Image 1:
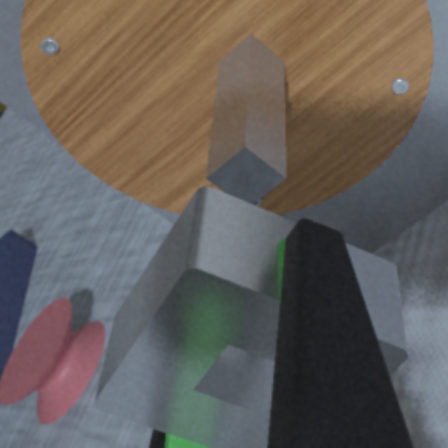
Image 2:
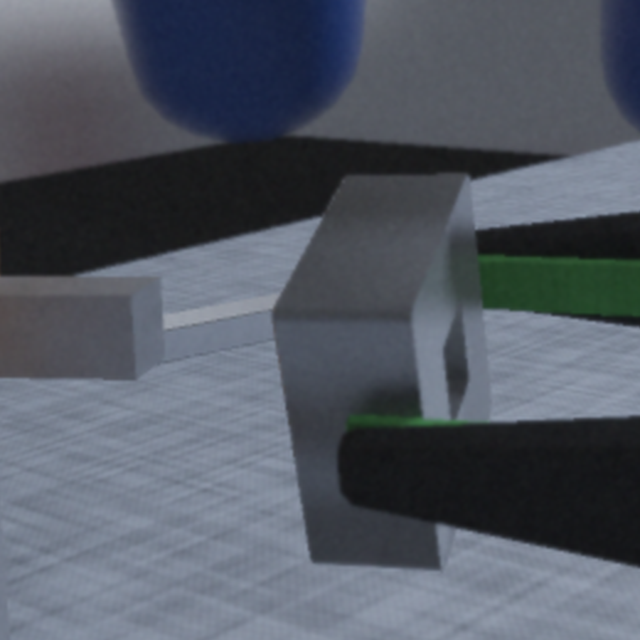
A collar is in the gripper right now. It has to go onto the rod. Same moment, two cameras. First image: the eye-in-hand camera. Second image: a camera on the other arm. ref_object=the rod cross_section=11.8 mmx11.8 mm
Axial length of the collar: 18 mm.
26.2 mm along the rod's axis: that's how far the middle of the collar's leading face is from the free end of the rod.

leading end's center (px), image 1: (251, 292)
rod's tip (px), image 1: (246, 178)
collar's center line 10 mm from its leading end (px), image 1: (248, 340)
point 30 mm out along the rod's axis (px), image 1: (240, 293)
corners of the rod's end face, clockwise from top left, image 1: (205, 178), (245, 146), (286, 178), (246, 209)
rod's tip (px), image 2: (148, 327)
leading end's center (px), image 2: (329, 361)
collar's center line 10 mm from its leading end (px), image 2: (401, 363)
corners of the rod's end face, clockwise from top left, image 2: (131, 295), (160, 276), (165, 357), (136, 380)
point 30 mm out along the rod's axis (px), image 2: (358, 329)
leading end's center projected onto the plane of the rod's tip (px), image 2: (146, 359)
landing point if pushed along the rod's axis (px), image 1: (254, 193)
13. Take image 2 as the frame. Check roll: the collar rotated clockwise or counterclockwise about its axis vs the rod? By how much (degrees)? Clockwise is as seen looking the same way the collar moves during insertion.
17 degrees counterclockwise
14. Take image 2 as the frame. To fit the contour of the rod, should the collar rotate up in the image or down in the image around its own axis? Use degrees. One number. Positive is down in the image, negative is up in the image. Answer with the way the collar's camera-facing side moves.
-17
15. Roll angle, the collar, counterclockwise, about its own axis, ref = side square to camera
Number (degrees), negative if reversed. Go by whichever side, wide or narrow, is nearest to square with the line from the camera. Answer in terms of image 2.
32
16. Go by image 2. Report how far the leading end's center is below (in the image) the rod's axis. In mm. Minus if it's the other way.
4.4
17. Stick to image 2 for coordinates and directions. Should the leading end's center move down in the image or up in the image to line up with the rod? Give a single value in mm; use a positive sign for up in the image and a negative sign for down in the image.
4.4
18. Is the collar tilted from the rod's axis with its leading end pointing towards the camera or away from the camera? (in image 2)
away
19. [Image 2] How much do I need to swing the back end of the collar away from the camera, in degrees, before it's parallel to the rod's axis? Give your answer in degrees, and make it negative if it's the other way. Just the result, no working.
2
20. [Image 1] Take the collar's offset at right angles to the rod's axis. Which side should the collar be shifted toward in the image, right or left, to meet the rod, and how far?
Left, 2.0 mm
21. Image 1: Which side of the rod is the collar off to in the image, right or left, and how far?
Right, 2.0 mm
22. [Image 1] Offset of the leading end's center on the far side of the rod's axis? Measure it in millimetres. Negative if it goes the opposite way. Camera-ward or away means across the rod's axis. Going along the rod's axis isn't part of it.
3.9
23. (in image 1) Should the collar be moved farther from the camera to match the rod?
No
